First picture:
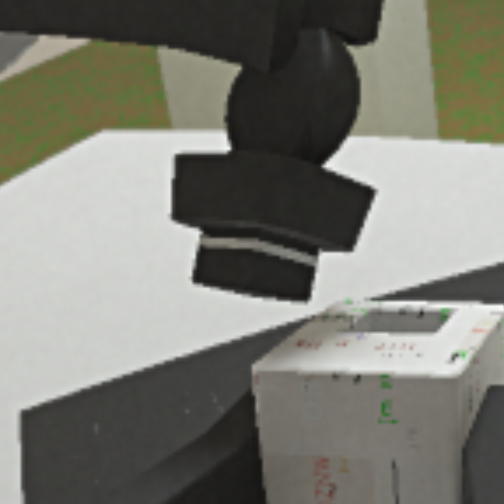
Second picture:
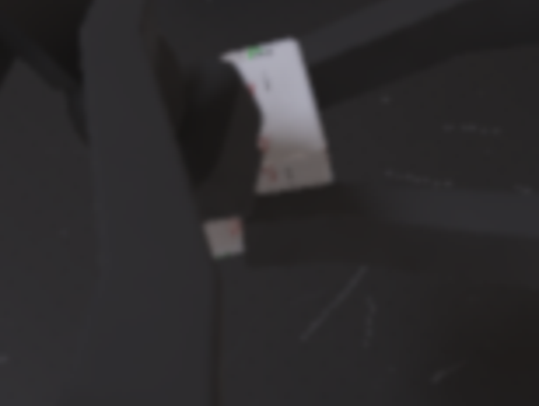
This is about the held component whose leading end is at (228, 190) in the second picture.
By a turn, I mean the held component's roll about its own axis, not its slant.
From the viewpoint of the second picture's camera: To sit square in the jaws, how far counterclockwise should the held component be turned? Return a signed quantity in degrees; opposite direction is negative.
7
